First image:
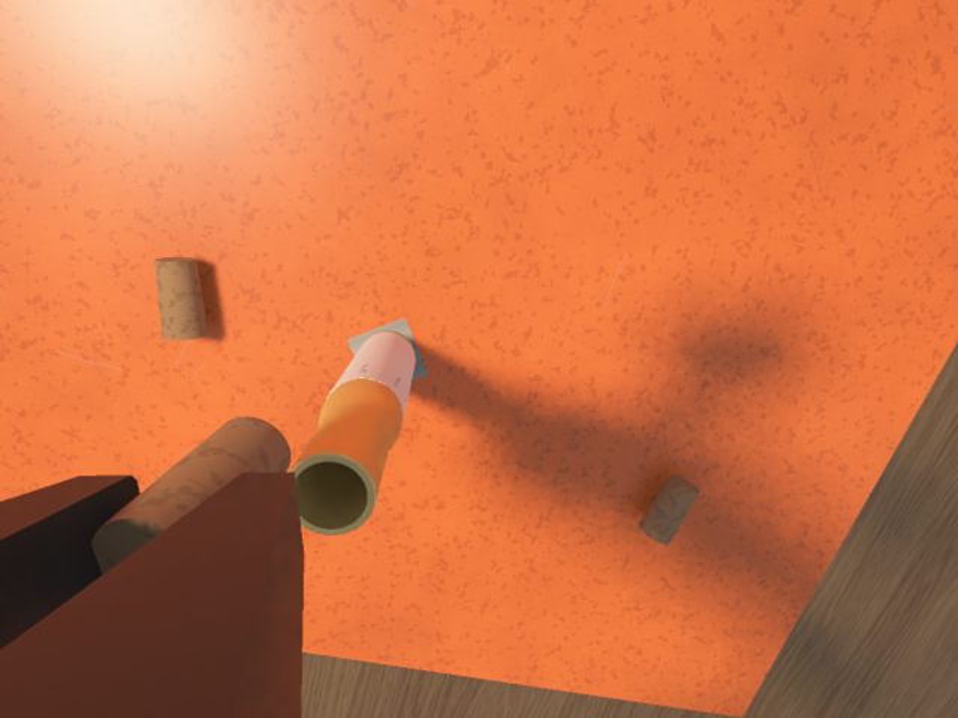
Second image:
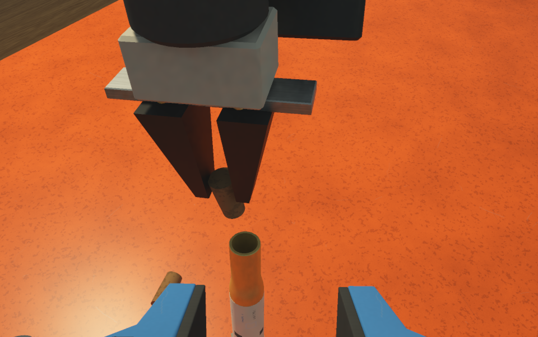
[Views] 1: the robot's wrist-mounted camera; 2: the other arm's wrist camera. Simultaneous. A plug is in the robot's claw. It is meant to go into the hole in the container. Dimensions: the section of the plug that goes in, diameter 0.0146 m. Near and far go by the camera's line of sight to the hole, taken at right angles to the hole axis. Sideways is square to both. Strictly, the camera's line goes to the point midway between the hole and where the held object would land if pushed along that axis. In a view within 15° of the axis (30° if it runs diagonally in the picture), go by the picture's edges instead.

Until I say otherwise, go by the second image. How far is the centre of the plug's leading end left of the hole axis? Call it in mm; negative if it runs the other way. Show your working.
Tip at (234, 209), hole at (244, 242)
Gap along the axis ≈ 10.2 mm
Pushed straight in, it lands at (234, 221)
Its miss has a component of 8.9 px left
Scale that way ≈ 1.72 px/mm
Offset = 8.9 / 1.72 = 5.2 mm
So: +5.2

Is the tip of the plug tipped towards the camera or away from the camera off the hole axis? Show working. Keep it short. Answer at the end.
Tip at (234, 209)
20 mm back along its center line: (225, 187)
If it were straight, that would be at (232, 184)
The difference has a component of 2.4 px towards the camera
At about 1.21 px/mm, that's 2.4 / 1.21 = 2.0 mm
Its rear end leans asin(2.0 / 20) = 6° that way, so its tip points away from the camera
So: away

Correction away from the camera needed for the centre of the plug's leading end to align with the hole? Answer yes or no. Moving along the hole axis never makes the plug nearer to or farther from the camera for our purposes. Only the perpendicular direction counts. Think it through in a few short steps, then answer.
The second image: tip at (234, 209), hole at (244, 242)
The first image: tip at (254, 449), hole at (329, 496)
Let g be the gap along the axis, d the offset away from the second image's camera, and s the offset to the right in the second image
s ≈ -5.2 mm
In the second image it looks 19.3 mm out along the axis: 0.65 g + 0.76 d + 0.01 s = 19.3
In the first image it looks -2.9 mm out along the axis: 0.5 g - 0.65 d - 0.57 s = -2.9
Solving: g = 10.1 mm, d = 16.8 mm
So: no

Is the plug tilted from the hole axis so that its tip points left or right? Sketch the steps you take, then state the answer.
Tip at (234, 209)
20 mm back along its center line: (225, 187)
If it were straight, that would be at (232, 184)
The difference has a component of 7.2 px left
At about 1.82 px/mm, that's 7.2 / 1.82 = 4.0 mm
Its rear end leans asin(4.0 / 20) = 12° that way, so its tip points right
So: right

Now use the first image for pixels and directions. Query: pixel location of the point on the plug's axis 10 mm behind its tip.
(224, 484)

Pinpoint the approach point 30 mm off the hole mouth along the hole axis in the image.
(288, 594)

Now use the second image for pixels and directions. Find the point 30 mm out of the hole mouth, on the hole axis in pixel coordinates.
(243, 205)

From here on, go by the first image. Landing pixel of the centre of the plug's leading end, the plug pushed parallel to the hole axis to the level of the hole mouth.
(272, 428)

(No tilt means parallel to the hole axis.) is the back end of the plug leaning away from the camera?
yes

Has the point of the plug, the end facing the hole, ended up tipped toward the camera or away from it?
Toward the camera

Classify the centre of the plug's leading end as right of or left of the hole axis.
left

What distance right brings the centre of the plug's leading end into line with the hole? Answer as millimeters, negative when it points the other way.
+16.1
